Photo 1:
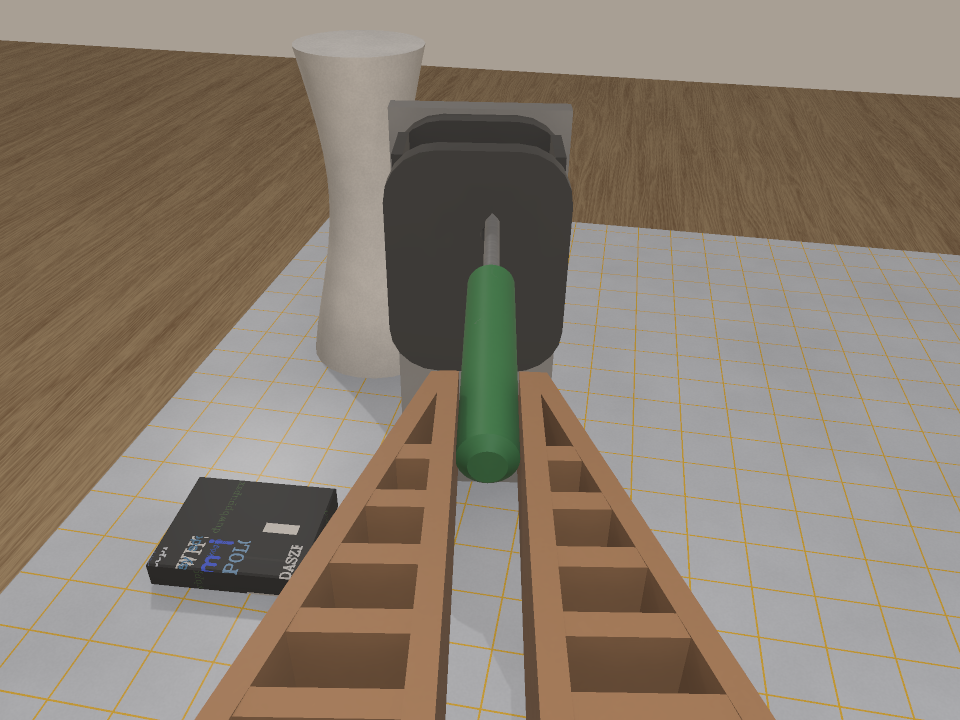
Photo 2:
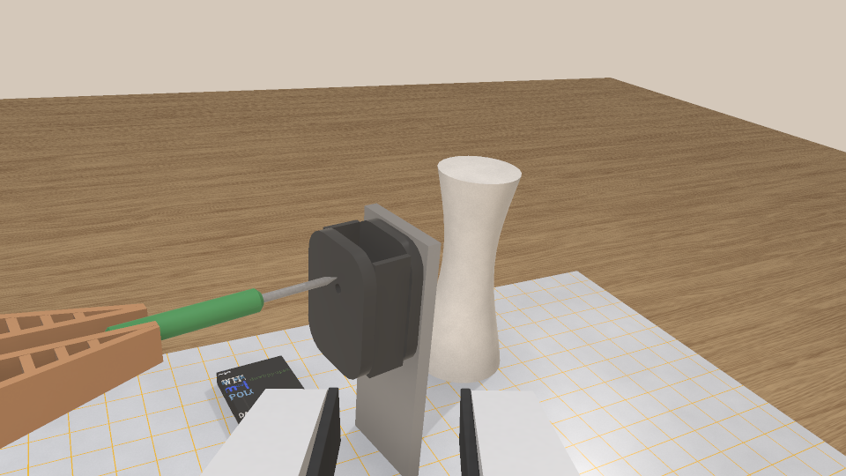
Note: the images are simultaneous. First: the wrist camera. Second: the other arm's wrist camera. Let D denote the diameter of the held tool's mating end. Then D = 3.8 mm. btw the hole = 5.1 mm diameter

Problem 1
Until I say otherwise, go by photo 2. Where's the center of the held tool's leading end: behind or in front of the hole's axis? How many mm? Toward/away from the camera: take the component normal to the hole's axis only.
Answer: In front, 3.9 mm

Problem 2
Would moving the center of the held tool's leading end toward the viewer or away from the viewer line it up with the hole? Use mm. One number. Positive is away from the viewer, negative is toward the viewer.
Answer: 3.9
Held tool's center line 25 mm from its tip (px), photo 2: [287, 291]
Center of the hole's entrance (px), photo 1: [489, 234]

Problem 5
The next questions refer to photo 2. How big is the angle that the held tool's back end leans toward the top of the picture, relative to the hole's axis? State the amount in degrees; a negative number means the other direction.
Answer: 0
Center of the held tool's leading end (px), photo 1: [492, 214]

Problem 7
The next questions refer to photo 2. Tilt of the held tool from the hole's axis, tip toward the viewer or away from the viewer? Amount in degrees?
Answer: Toward, 1°

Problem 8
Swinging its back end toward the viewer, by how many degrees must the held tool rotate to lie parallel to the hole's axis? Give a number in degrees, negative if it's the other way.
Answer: 1
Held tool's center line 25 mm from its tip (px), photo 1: [491, 256]
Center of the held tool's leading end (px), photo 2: [336, 277]
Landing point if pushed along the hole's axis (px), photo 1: [492, 212]
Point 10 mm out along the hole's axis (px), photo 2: [319, 293]
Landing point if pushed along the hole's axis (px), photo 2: [339, 277]
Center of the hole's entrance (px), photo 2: [338, 288]
